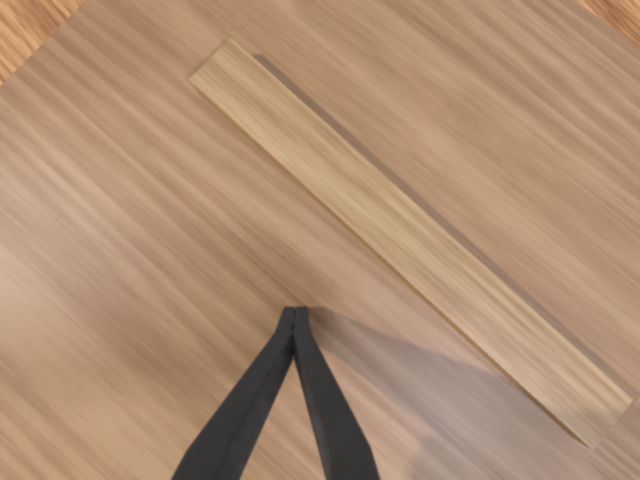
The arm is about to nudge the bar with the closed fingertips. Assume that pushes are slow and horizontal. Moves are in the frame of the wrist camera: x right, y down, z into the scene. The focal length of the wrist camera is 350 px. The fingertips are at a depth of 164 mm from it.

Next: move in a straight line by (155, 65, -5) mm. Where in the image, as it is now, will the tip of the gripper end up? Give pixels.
(638, 465)

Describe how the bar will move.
It slides along with almost no turn.
